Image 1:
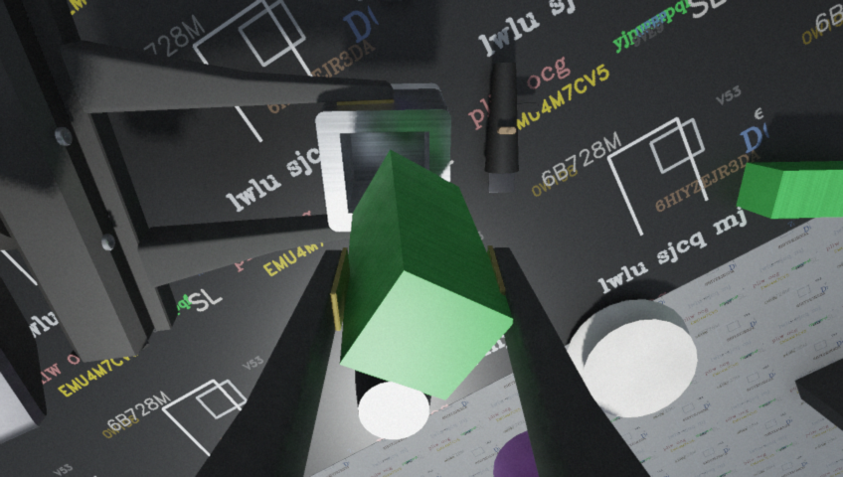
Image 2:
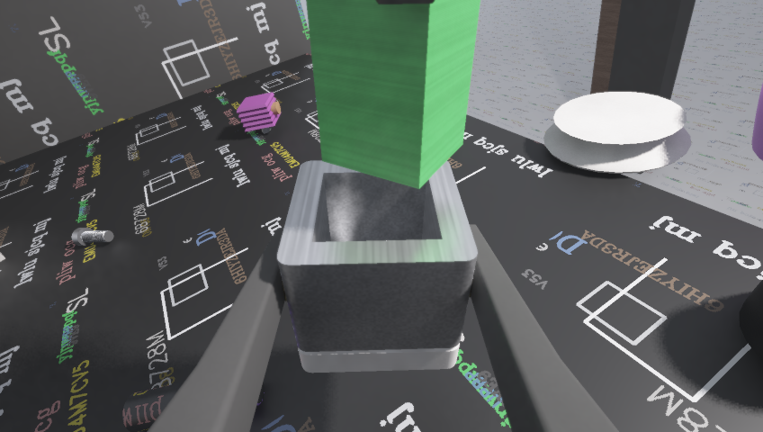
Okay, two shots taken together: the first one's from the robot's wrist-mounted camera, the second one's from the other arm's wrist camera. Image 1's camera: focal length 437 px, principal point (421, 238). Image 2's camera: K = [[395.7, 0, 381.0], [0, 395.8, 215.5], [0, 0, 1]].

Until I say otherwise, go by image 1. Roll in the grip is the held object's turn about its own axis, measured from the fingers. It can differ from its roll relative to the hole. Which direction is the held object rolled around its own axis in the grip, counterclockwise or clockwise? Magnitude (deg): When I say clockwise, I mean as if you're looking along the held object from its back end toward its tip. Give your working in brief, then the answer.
Across its tip, its midline runs from (370, 183) to (437, 217)
Square in the fingers, that would run from (365, 202) to (443, 198)
So it's rolled about 32° clockwise
So: 32° clockwise
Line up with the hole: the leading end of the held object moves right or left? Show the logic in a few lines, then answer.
Tip at (405, 200), hole at (386, 174)
Gap along the axis ≈ 10.3 mm
Pushed straight in, it lands at (404, 187)
Its miss has a component of 17.9 px right
Scale that way ≈ 3.07 px/mm
Offset = 17.9 / 3.07 = 5.8 mm
So: Left
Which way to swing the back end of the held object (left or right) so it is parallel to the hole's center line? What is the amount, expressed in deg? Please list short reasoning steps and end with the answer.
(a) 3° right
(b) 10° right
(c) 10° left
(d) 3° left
Tip at (405, 200)
50 mm back along its center line: (420, 303)
If it were straight, that would be at (409, 303)
The difference has a component of 11.8 px right
At about 4.73 px/mm, that's 11.8 / 4.73 = 2.5 mm
Its back end leans asin(2.5 / 50) = 3° that way, so its tip points left
So: d
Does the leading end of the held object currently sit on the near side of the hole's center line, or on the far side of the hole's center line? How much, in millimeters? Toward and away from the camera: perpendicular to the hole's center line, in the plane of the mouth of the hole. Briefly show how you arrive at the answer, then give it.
Image 1: tip at (405, 200), hole at (386, 174)
Image 2: tip at (395, 152), hole at (376, 202)
Let g be the gap along the axis, d the offset away from image 1's camera, and s the offset to the right in image 1
s ≈ 5.8 mm
In image 1 it looks 7.7 mm out along the axis: 0.38 g + 0.92 d - 0.05 s = 7.7
In image 2 it looks 11.7 mm out along the axis: 0.81 g - 0.02 d + 0.59 s = 11.7
Solving: g = 10.3 mm, d = 4.4 mm
So: 4.4 mm to the far side
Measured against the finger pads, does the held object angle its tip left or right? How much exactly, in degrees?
5° left
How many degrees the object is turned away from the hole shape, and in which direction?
32° clockwise
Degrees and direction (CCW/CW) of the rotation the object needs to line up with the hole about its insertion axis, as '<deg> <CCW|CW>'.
32 CCW
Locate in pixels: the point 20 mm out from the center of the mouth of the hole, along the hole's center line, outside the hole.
(385, 201)
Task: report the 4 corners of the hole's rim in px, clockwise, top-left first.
(339, 133), (429, 131), (429, 211), (347, 213)
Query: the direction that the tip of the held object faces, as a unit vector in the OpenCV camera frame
[-0.10, -0.51, 0.86]
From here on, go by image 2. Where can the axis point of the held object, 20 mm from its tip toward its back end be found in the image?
(396, 64)
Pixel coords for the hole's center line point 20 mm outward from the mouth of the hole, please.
(374, 124)
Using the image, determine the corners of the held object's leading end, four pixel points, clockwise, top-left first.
(322, 161), (377, 125), (462, 144), (419, 189)
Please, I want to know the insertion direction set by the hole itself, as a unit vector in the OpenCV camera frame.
[0.00, 0.79, 0.61]
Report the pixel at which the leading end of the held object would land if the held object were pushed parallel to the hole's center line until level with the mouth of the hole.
(394, 188)
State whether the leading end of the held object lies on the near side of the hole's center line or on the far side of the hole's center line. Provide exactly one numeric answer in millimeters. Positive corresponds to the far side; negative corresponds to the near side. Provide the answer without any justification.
+5.8
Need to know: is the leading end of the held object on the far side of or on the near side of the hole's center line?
Far side
